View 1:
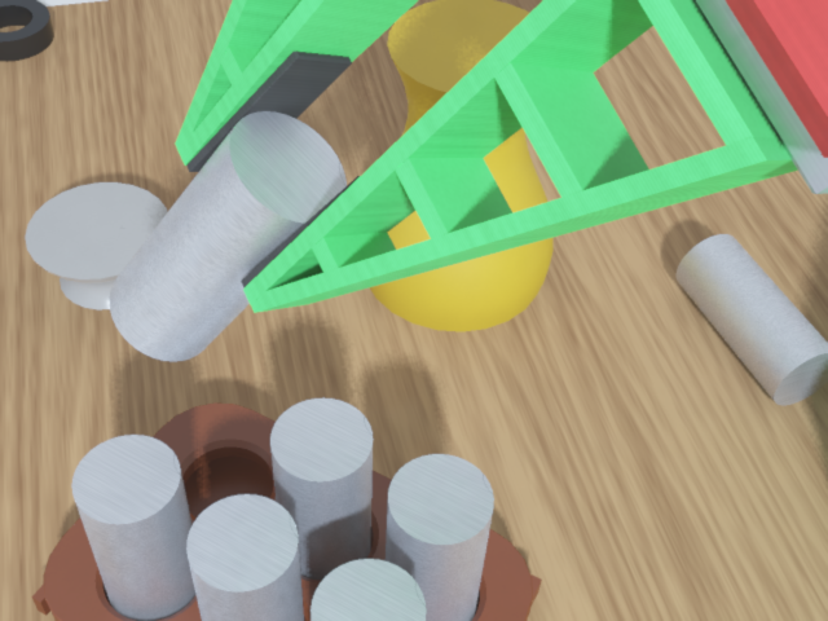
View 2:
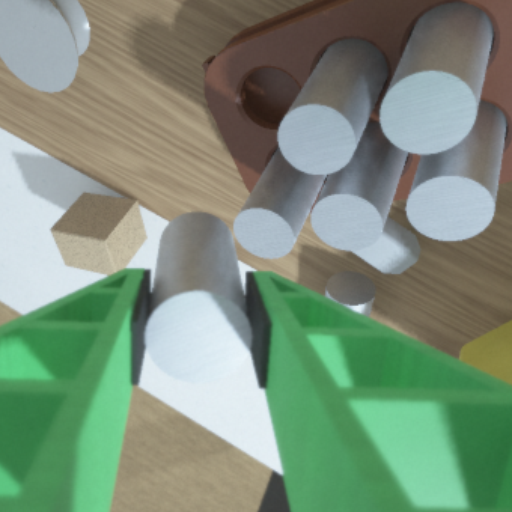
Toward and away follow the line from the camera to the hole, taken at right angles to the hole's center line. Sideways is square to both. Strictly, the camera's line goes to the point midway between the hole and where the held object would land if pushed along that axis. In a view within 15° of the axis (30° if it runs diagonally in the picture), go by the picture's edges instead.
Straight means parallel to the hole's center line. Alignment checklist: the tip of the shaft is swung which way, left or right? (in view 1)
left
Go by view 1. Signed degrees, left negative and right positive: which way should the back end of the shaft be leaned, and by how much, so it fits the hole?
-29°
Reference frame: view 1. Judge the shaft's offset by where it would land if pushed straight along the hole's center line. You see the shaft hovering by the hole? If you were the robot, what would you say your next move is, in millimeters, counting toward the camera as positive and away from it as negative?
-6 mm
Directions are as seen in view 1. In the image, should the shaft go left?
No
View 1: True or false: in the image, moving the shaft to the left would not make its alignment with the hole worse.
False
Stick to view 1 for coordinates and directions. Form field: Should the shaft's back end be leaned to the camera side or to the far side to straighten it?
The back end should be leaned 17° to the far side.
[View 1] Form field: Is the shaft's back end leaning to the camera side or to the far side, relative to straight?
The back end leans 17° to the camera side.
